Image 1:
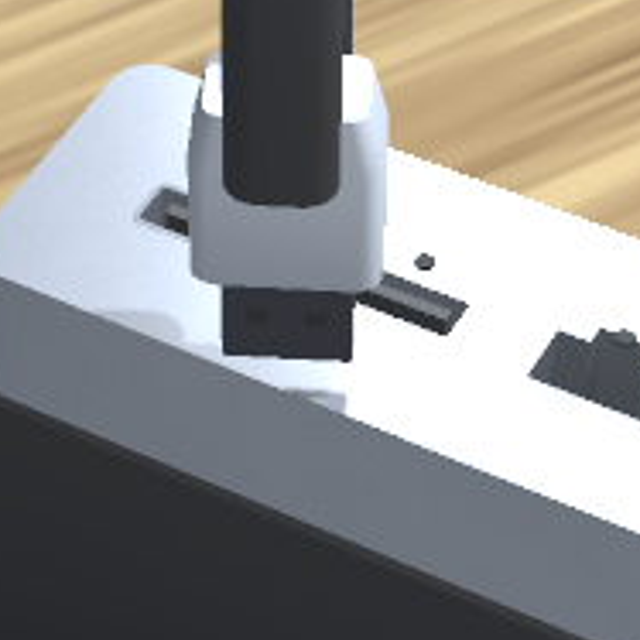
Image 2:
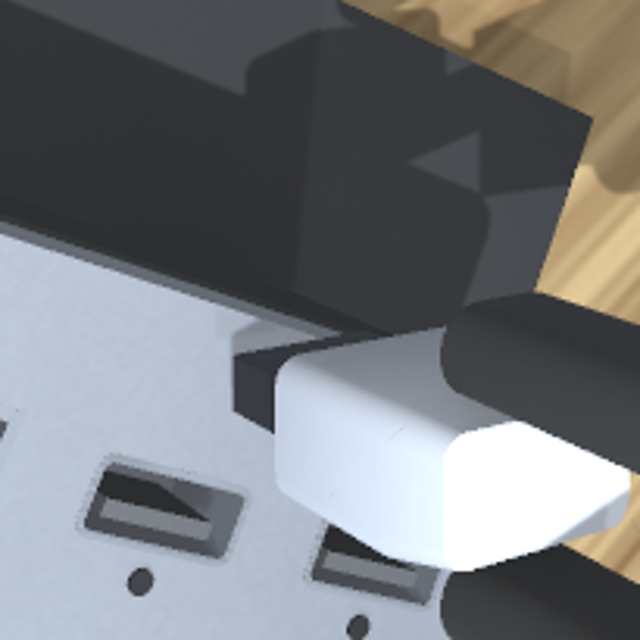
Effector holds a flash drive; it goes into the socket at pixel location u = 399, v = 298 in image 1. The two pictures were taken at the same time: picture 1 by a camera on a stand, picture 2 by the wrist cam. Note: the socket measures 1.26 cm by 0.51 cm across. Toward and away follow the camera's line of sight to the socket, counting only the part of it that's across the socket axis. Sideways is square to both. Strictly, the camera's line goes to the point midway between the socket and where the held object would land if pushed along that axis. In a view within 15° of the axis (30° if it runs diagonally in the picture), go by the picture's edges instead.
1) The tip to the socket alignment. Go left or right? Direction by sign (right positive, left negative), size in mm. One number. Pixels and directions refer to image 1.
10

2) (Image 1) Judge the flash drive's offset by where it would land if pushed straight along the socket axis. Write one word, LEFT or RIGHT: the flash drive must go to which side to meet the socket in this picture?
RIGHT

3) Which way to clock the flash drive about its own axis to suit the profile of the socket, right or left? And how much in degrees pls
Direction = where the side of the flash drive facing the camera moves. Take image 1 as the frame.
Left, 24°

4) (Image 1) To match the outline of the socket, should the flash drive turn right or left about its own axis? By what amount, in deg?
Left, 24°

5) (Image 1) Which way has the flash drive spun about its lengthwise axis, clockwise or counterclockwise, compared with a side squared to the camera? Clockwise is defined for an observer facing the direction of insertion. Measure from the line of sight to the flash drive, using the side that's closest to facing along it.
Clockwise

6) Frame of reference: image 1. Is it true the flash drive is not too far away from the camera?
Yes

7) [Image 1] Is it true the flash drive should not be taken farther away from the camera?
No
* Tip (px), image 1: (288, 343)
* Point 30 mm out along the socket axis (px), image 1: (407, 61)
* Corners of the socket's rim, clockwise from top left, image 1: (352, 259), (471, 304), (446, 338), (327, 292)
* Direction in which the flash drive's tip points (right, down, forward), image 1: [0.04, 0.73, 0.69]
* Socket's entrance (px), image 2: (166, 511)
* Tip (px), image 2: (300, 369)
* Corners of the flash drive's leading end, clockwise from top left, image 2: (230, 354), (366, 329), (366, 384), (231, 412)
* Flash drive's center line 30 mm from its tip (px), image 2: (518, 472)
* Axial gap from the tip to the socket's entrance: 3 mm
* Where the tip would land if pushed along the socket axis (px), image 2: (280, 359)
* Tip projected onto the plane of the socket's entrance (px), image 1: (288, 369)
